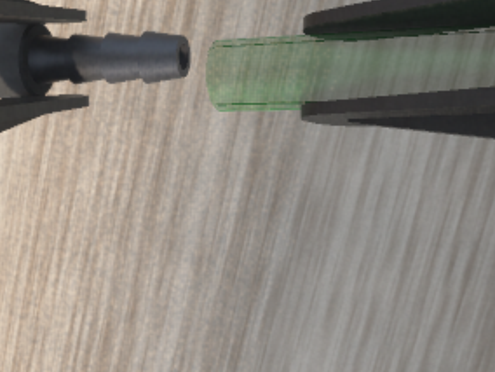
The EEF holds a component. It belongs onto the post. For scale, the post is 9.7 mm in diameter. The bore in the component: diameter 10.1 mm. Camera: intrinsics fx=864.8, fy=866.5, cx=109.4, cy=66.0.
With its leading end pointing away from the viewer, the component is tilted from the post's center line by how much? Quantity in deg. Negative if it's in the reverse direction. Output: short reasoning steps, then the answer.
If it were straight, the component would be seen about 72° from end-on
It's seen about 69° from end-on
Its tail end leans 72 - 69 = 3° toward the viewer, so its leading end points away from the viewer
Answer: 3
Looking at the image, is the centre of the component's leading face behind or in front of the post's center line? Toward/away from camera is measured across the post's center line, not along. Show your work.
Leading end at (218, 75), post at (183, 56)
Gap along the axis ≈ 8.0 mm
Pushed straight on, it lands at (174, 76)
Its miss has a component of 9.5 px toward the viewer
Scale that way ≈ 2.0 px/mm
Offset = 9.5 / 2.0 = 4.8 mm
Answer: in front
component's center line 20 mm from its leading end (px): (336, 71)
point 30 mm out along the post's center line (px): (355, 52)
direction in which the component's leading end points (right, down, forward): [-0.88, 0.04, 0.47]
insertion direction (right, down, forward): [-0.90, 0.02, 0.43]
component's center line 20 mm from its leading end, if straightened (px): (337, 74)
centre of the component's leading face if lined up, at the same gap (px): (226, 55)
